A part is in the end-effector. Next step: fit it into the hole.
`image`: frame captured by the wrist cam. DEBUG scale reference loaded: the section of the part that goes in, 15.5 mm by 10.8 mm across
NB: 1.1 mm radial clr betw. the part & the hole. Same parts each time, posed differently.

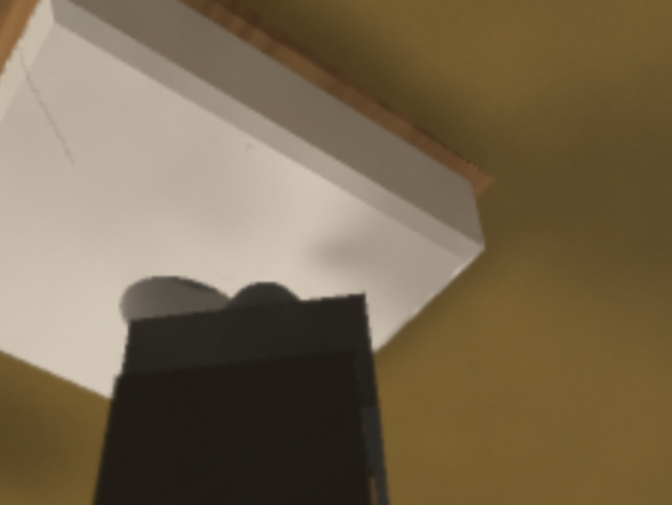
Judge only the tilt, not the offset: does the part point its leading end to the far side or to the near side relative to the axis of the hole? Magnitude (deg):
4° to the far side
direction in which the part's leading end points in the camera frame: [0.00, -0.64, 0.77]

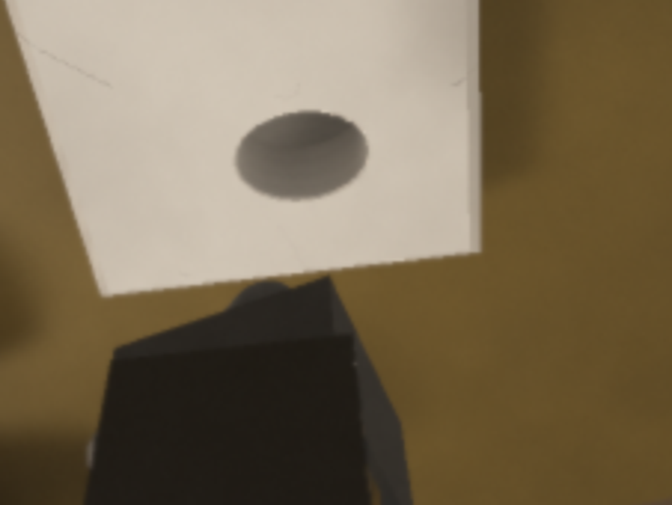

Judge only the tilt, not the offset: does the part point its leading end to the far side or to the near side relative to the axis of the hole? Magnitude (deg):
0°
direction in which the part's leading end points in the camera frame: [0.00, -0.64, 0.77]

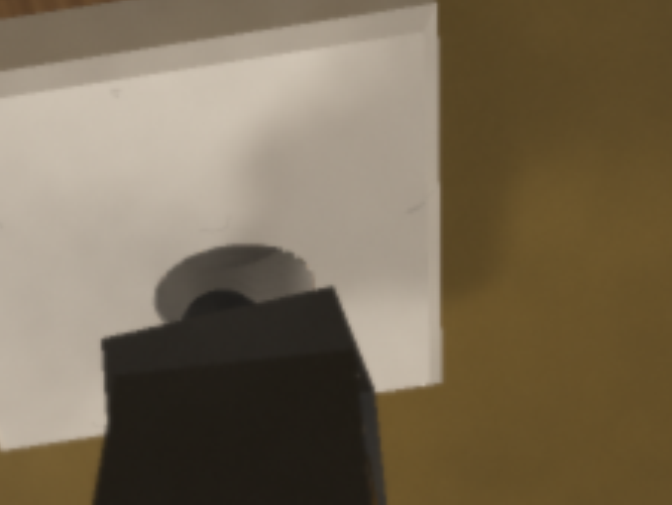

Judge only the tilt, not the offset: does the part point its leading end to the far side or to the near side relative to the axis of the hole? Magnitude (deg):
1° to the far side
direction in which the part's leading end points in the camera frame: [-0.18, -0.61, 0.77]

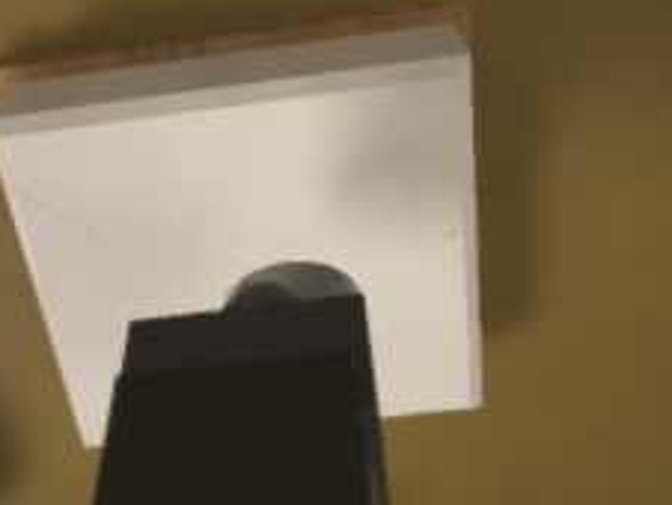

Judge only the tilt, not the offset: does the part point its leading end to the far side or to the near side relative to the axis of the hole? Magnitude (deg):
8° to the near side
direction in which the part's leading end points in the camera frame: [0.00, -0.64, 0.77]

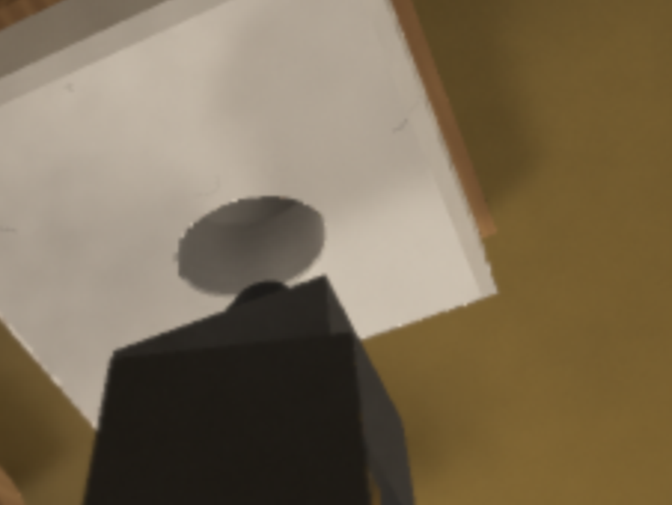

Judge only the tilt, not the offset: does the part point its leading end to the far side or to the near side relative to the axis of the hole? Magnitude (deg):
2° to the far side
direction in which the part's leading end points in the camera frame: [0.00, -0.64, 0.77]

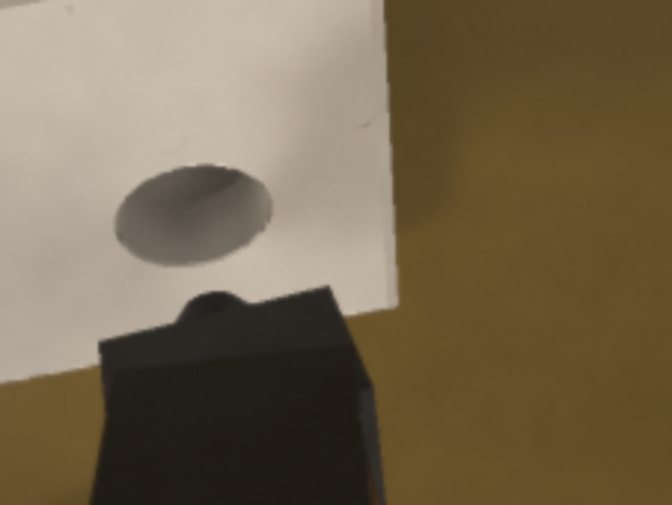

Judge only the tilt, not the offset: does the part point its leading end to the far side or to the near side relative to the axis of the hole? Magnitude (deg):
0°
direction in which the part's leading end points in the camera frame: [-0.20, -0.61, 0.77]

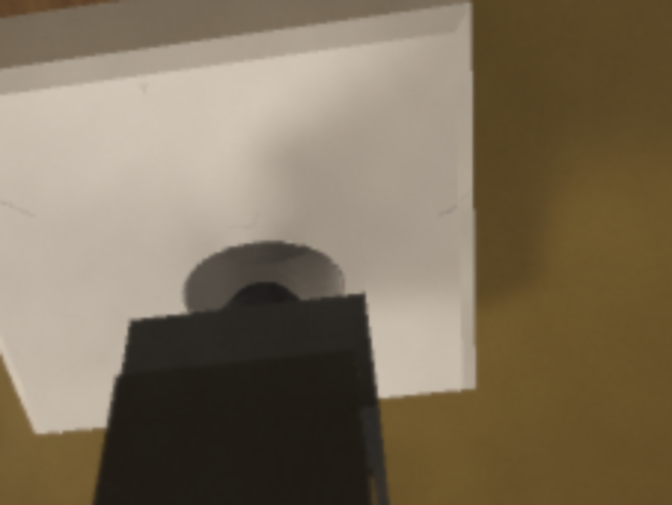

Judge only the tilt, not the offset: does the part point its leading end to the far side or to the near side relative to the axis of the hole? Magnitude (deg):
0°
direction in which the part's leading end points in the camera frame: [0.00, -0.64, 0.77]

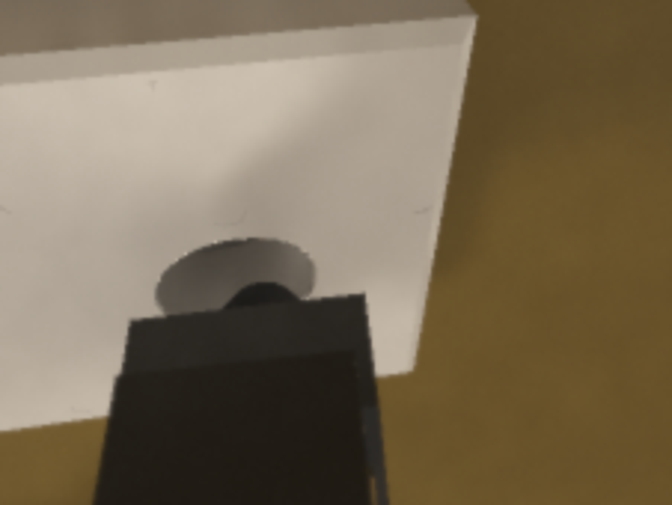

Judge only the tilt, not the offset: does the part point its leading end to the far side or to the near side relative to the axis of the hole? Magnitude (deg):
7° to the far side
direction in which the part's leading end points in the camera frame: [0.00, -0.64, 0.77]
